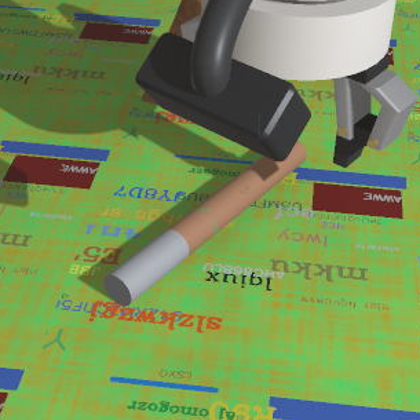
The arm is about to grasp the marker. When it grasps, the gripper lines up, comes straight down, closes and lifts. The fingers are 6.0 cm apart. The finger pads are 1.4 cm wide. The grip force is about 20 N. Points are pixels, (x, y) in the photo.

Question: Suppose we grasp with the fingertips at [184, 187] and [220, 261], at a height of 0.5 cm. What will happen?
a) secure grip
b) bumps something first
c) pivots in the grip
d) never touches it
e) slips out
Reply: a
